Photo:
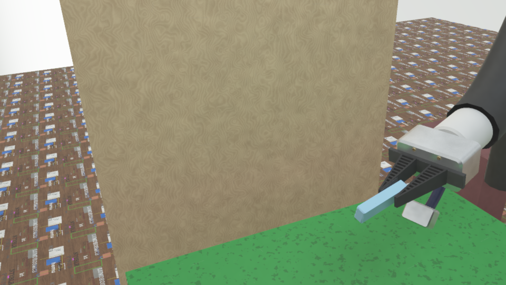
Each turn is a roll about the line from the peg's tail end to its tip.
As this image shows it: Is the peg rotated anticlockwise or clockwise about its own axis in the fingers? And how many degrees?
18° clockwise
